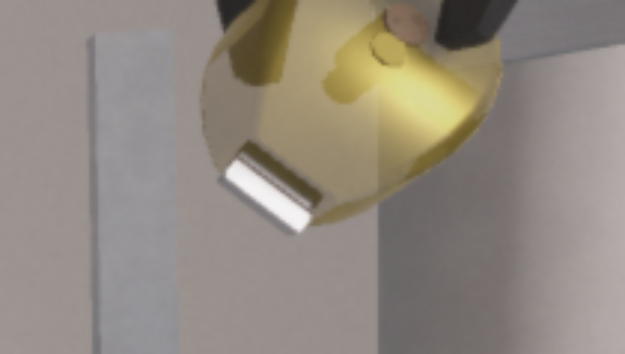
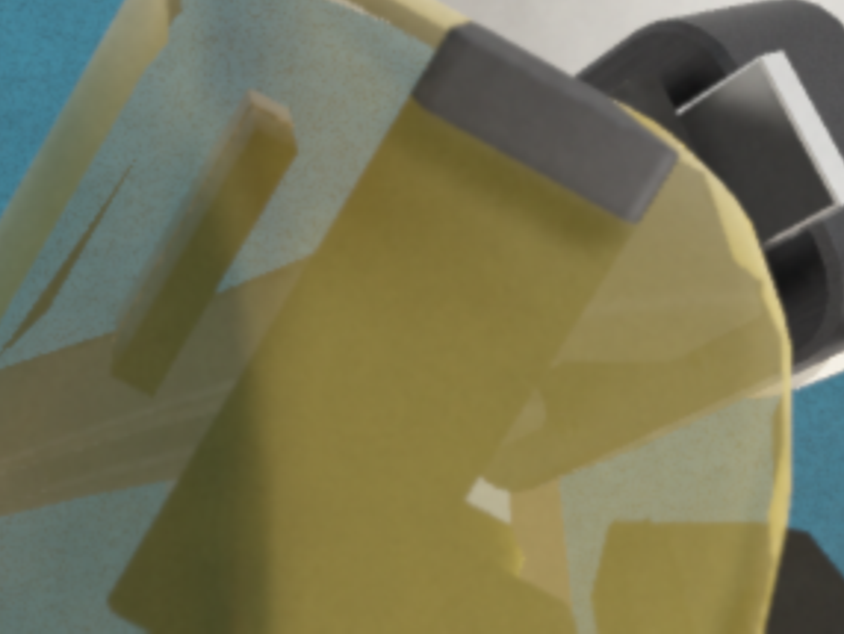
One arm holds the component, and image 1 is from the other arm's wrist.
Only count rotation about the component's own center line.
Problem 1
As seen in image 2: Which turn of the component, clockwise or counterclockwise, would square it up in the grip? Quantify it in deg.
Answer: Counterclockwise, 29°
